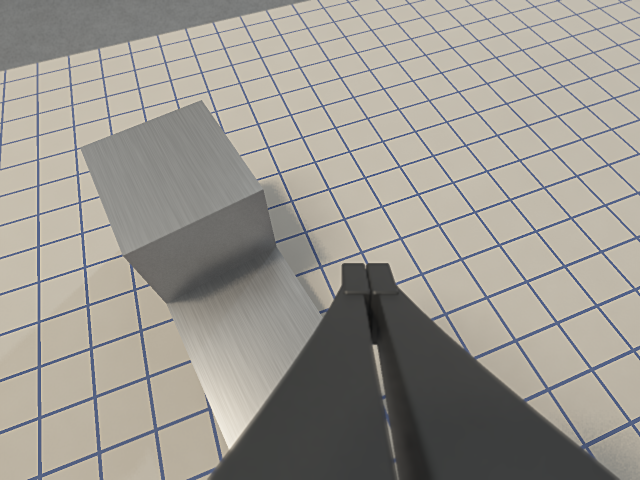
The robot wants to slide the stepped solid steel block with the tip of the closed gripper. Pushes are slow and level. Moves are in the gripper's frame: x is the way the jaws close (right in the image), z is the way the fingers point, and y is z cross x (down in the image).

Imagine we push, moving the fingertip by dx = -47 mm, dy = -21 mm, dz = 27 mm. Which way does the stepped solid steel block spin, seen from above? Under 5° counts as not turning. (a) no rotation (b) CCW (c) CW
b

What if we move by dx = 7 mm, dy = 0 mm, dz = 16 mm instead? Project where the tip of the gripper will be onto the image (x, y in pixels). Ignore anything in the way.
(380, 263)

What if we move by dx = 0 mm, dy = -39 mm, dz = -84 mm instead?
(484, 360)

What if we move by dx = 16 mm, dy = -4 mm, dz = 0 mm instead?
(420, 273)

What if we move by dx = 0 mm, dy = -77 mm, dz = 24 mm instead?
(366, 8)

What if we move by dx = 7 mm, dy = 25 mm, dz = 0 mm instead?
(384, 355)

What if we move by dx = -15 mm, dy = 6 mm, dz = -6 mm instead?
(312, 316)
